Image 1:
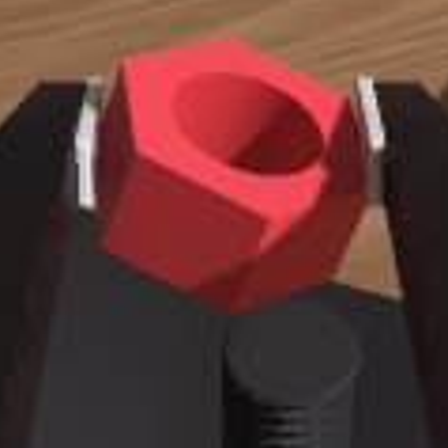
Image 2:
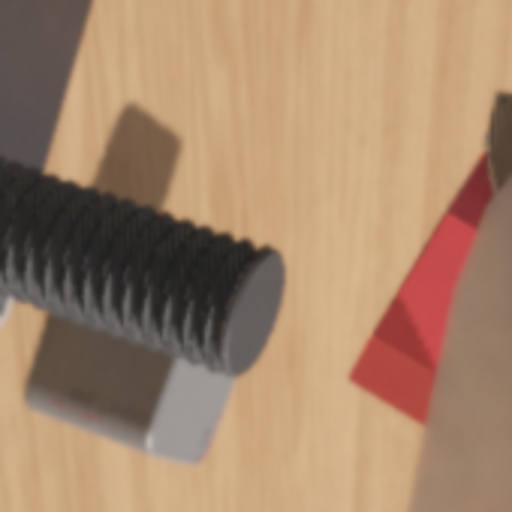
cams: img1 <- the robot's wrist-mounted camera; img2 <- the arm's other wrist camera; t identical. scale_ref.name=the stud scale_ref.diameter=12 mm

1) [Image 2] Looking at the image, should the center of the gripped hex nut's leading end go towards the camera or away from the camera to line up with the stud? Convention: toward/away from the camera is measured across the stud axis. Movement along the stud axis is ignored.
Towards
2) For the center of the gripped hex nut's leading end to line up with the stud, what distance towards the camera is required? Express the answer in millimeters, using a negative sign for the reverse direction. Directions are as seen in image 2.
0.8
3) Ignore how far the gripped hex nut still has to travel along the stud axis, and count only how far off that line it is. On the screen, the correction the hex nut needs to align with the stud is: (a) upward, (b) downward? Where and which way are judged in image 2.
(b) downward
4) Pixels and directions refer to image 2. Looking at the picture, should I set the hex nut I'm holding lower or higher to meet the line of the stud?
lower
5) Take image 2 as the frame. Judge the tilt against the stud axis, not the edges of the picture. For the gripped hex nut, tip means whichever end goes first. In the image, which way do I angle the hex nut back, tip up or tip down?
Tip down
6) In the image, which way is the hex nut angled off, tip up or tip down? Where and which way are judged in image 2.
Tip up
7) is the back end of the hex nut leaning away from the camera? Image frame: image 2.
yes
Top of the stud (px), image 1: (291, 348)
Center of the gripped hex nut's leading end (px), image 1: (209, 218)
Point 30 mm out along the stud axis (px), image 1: (301, 84)
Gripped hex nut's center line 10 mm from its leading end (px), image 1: (247, 124)
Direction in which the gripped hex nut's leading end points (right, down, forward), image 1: [-0.30, 0.84, 0.45]
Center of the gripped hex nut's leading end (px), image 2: (414, 265)
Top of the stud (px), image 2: (258, 314)
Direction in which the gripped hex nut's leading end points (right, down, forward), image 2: [-0.85, -0.51, 0.10]
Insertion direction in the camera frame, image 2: [-0.90, -0.30, 0.33]
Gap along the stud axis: 11.3 mm
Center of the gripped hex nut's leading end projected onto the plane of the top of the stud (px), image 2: (291, 225)
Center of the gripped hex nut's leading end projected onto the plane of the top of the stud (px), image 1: (210, 309)
